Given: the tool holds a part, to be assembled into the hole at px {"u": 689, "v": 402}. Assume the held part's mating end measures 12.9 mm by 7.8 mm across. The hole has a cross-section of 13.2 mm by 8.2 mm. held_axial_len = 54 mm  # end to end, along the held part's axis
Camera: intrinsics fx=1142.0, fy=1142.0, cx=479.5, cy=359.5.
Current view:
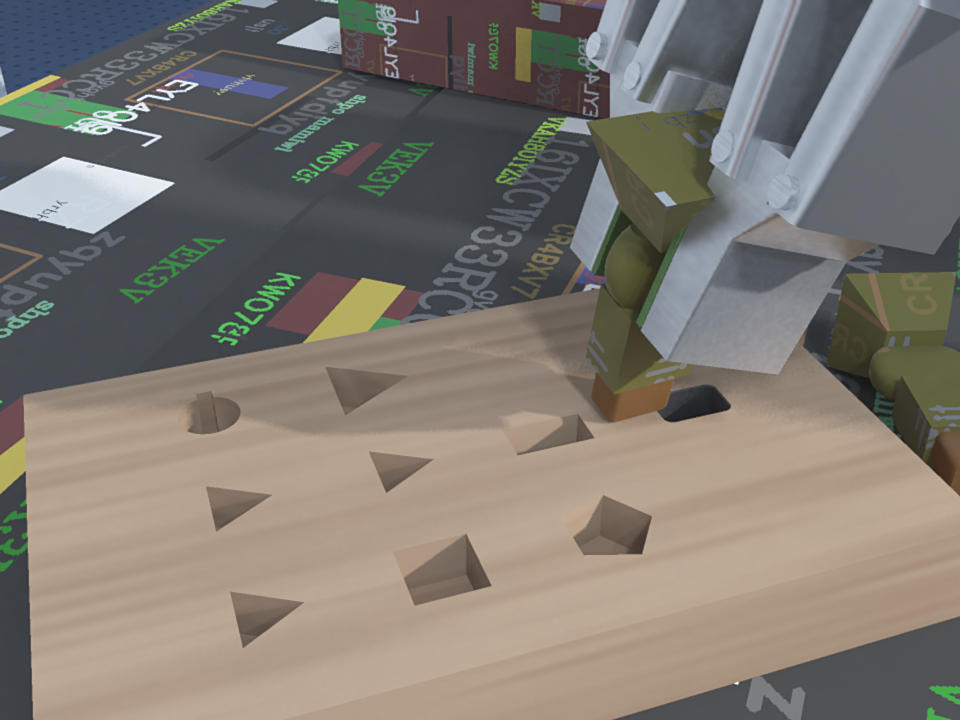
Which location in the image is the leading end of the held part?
(628, 402)

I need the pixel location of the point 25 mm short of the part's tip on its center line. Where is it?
(655, 296)

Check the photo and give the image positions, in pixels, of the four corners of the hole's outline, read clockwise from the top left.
(647, 397), (711, 383), (732, 408), (667, 423)

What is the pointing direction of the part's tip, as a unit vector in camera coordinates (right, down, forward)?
[-0.09, 0.74, 0.67]

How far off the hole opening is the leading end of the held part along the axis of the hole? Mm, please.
1 mm

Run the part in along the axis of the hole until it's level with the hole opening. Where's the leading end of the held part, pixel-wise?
(628, 406)

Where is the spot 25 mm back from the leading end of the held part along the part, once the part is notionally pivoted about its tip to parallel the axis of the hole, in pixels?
(639, 284)

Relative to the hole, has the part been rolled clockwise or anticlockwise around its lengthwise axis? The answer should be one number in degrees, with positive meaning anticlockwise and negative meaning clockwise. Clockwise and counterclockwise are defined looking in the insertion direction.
+6

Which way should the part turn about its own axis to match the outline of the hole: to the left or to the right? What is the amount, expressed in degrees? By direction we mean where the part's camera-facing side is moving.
6 deg left

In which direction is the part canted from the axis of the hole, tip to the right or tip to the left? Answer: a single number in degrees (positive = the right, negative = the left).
-7

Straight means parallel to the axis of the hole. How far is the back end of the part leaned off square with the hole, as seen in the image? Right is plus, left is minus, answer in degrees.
7°

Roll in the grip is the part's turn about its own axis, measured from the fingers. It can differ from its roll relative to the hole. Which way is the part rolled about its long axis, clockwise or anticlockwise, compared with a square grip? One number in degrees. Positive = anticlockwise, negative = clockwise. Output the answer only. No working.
+6

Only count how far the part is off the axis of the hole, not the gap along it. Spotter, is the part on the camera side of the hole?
Yes

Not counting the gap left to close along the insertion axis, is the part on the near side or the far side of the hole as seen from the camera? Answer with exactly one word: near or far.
near

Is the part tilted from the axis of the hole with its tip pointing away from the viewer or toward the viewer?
away

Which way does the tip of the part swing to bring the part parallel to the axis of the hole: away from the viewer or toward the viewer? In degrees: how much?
6 deg toward
